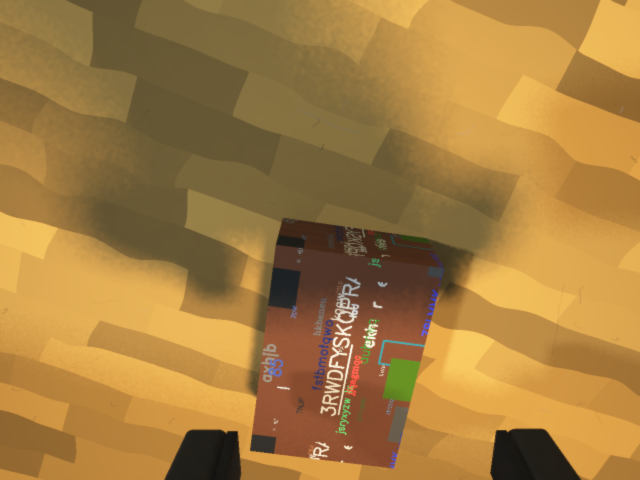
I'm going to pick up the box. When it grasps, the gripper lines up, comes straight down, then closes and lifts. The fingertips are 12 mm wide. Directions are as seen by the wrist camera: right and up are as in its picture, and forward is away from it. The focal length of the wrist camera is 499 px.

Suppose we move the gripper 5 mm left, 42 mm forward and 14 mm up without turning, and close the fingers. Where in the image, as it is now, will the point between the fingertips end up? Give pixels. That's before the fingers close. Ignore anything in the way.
(335, 345)

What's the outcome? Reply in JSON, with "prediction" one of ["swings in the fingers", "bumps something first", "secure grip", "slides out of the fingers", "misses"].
{"prediction": "secure grip"}
